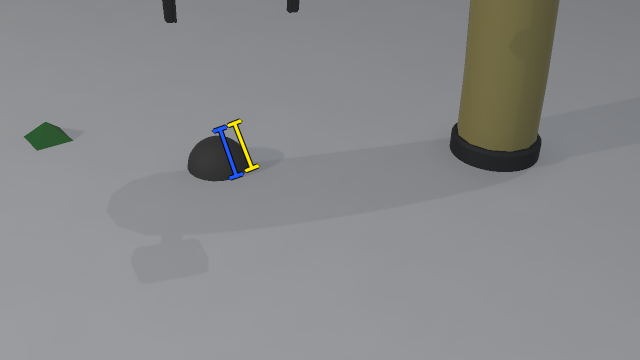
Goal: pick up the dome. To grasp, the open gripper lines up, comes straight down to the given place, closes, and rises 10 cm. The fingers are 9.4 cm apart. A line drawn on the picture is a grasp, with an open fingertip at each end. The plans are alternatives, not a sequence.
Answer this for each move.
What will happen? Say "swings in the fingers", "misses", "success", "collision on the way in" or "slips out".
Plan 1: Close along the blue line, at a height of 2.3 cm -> slips out
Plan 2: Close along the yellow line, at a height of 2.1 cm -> misses
